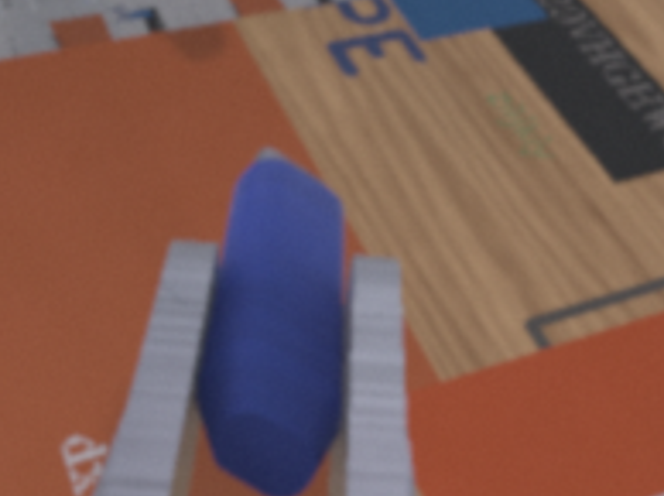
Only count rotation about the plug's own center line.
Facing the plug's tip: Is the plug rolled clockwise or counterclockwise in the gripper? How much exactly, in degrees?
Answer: 28.6° counterclockwise

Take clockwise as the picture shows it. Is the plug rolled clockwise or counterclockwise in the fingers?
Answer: clockwise

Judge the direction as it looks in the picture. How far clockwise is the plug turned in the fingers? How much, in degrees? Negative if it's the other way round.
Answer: +28.6

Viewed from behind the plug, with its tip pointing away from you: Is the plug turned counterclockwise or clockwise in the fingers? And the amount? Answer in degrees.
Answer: 28.6° clockwise
